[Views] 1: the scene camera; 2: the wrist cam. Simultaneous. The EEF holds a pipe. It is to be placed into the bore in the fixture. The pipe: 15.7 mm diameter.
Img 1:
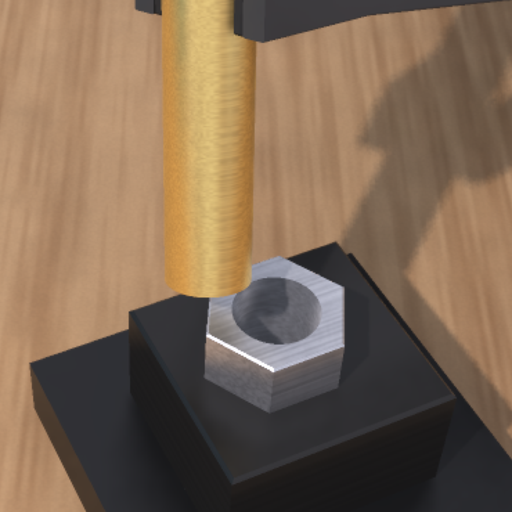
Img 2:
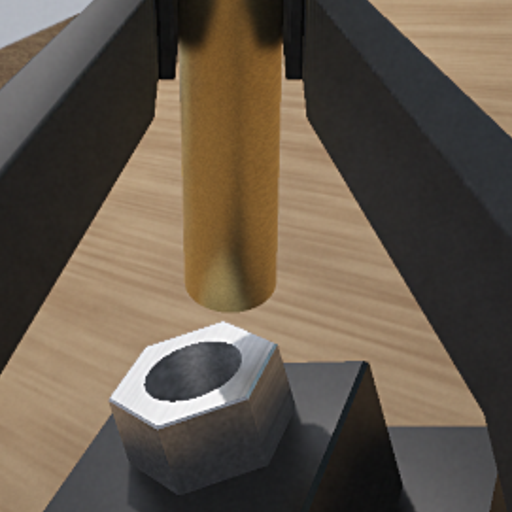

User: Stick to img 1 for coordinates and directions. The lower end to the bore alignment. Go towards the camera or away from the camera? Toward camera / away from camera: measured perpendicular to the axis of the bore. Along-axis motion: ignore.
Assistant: Away
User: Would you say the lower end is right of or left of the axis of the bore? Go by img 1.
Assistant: Left
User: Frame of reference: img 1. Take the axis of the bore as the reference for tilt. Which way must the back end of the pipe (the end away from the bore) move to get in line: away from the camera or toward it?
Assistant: Toward it
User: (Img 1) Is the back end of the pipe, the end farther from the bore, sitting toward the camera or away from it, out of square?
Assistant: Away from it
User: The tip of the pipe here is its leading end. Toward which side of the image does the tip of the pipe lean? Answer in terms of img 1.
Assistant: Right
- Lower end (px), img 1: (208, 278)
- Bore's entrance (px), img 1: (276, 310)
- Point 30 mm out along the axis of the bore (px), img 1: (288, 191)
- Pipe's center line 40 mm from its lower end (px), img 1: (209, 61)
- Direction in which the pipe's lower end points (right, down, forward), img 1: [0.01, 0.89, 0.45]
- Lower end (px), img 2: (230, 280)
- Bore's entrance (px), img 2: (192, 370)
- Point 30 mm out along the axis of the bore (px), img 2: (140, 206)
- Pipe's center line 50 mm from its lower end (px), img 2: (230, 22)
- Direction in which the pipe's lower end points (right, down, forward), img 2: [0.00, 0.88, 0.47]
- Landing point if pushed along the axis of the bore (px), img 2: (244, 327)
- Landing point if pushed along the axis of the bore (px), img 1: (206, 312)
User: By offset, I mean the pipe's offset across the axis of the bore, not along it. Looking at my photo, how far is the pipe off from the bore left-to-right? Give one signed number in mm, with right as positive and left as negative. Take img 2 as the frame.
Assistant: +10 mm
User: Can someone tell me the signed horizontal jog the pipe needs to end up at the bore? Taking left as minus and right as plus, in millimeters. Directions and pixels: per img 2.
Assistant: -10 mm
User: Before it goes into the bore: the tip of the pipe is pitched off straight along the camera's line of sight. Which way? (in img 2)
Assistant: Away from the lens
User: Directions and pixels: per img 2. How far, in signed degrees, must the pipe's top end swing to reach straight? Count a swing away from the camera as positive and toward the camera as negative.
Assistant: +17°
